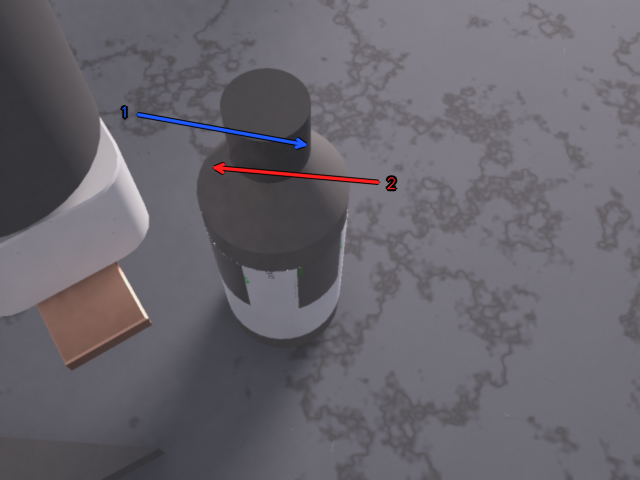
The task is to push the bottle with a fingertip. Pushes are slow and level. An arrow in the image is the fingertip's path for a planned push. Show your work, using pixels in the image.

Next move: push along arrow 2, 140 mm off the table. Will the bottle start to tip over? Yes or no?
Center of mass: [278, 238]
Path: [377, 182] to [215, 167]
The push is 140 mm up, and the edge of the base is 28 mm past the center of mass.
Tipping takes table friction over about 0.2, and most tables have more.
Answer: Yes
